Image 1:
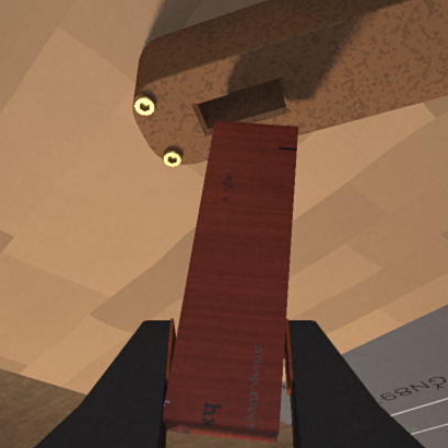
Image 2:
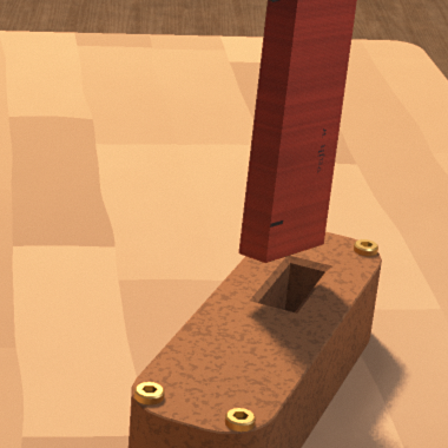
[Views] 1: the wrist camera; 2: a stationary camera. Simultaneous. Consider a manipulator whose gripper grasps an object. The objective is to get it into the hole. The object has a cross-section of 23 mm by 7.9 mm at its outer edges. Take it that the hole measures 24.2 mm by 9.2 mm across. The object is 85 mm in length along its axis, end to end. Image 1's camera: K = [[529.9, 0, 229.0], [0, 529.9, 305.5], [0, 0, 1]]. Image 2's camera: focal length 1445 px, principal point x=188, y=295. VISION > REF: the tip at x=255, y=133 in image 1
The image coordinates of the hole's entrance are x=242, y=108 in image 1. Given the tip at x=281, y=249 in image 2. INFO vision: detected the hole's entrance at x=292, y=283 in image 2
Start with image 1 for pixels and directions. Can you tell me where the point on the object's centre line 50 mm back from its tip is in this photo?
x=238, y=283
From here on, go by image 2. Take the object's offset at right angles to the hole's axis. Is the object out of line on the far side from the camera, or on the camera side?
On the camera side, 2.1 mm.
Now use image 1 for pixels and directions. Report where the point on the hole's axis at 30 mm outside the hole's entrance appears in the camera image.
x=246, y=180
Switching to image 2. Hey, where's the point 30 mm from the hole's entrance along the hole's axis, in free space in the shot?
x=305, y=167
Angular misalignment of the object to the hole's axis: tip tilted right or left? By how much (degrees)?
left, 1°
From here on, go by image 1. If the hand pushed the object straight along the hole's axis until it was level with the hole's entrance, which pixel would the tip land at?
x=254, y=112
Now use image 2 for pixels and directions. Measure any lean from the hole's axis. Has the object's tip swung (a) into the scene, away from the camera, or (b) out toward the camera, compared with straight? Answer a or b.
b
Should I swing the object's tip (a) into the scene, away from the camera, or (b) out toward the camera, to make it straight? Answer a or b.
a
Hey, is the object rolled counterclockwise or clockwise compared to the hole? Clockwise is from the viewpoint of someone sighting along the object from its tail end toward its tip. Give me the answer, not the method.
clockwise
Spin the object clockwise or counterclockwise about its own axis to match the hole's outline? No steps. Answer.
counterclockwise
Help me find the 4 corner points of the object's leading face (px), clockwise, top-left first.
x=238, y=254, x=297, y=236, x=323, y=245, x=265, y=263
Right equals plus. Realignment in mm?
3.3 mm
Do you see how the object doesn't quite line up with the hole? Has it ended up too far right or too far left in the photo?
It's ended up too far left.
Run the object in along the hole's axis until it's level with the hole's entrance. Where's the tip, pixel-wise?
x=277, y=285
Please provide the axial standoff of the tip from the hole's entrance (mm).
9.5 mm
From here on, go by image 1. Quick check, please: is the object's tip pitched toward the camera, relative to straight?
Yes
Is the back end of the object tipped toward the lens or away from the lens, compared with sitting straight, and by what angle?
Away from the lens, 4°
